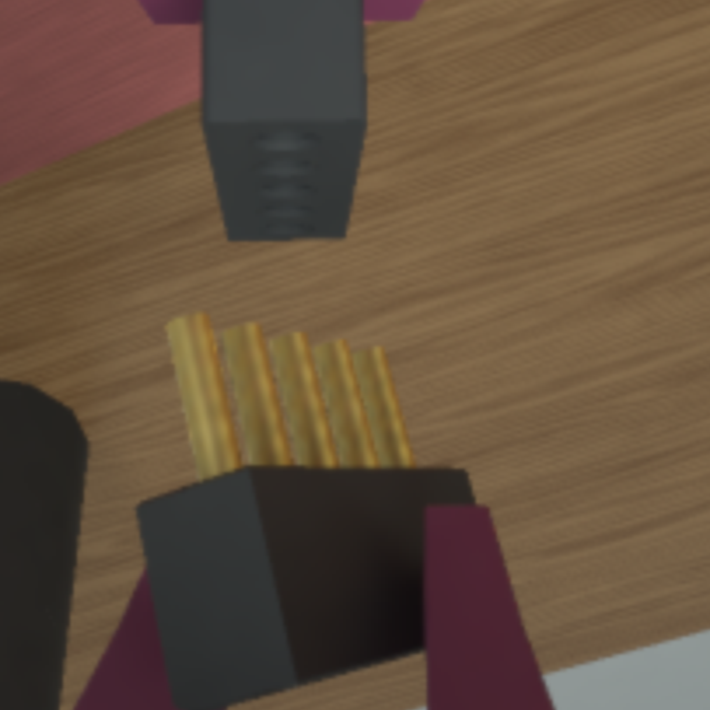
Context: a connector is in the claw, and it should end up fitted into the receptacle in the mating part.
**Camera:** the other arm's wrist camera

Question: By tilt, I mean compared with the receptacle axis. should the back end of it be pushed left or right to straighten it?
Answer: left
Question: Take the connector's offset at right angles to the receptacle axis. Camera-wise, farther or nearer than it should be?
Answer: Farther
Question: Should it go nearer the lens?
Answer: Yes
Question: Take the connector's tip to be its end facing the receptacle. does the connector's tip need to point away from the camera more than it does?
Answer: no
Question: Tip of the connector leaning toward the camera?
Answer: No
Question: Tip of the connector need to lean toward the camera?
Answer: Yes
